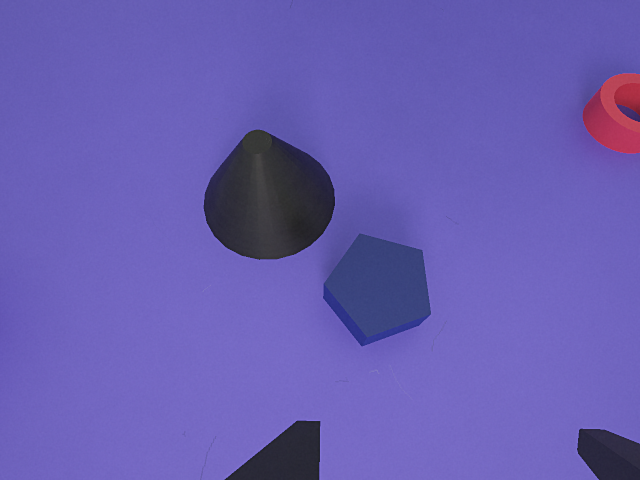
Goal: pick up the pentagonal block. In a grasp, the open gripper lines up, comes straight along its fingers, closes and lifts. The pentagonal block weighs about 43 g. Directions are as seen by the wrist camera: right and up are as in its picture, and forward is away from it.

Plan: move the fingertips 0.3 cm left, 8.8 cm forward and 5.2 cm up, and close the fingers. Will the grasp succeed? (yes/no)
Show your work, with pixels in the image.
Open fingertips: [313, 243] and [459, 247]
Their height above the table: 3.1 cm
Way in: clear.
Between the pads: nothing. They close 0.4 cm short of it.
Answer: no
